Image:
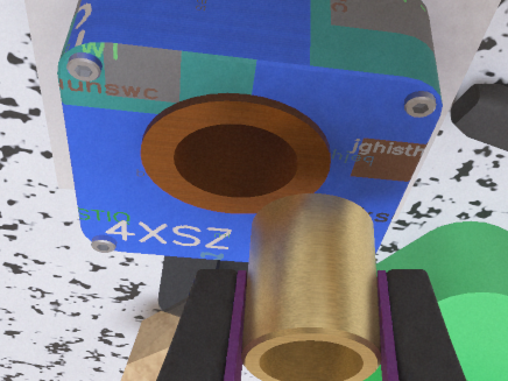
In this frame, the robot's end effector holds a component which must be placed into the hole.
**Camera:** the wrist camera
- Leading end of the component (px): [312, 230]
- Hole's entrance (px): [236, 163]
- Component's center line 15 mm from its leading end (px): [311, 295]
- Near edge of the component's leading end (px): [316, 193]
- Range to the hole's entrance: 14.9 cm
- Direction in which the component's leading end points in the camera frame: [0.01, -0.72, 0.69]
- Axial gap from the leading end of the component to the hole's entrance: 10 mm
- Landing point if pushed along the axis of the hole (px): [312, 190]
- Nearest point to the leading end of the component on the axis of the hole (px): [232, 203]
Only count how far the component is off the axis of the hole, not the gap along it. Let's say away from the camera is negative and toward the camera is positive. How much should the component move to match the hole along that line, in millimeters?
+9 mm
